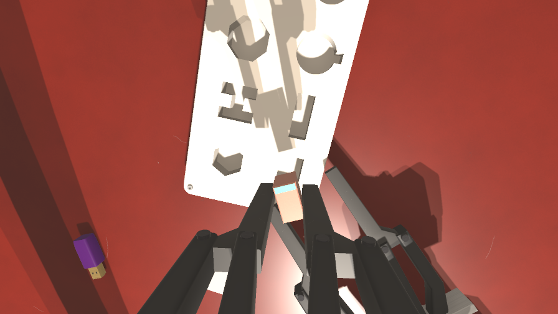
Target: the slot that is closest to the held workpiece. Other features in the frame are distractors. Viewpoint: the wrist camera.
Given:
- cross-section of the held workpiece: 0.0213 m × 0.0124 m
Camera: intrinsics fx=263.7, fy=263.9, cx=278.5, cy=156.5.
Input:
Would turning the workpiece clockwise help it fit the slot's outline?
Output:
Yes.
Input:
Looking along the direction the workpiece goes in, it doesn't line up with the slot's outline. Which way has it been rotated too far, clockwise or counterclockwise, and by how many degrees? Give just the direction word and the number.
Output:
counterclockwise 28
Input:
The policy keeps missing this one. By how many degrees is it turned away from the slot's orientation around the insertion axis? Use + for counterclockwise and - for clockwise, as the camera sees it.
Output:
28°
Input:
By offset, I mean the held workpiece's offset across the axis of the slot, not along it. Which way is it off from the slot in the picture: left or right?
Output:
Right
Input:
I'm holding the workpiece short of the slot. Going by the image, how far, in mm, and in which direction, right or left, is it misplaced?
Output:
2 mm, right
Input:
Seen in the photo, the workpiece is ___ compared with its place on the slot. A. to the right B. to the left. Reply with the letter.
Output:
A
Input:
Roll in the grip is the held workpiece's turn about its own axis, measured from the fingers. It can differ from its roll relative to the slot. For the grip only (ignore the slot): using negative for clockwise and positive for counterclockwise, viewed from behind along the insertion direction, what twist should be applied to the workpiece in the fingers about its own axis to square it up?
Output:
-16°
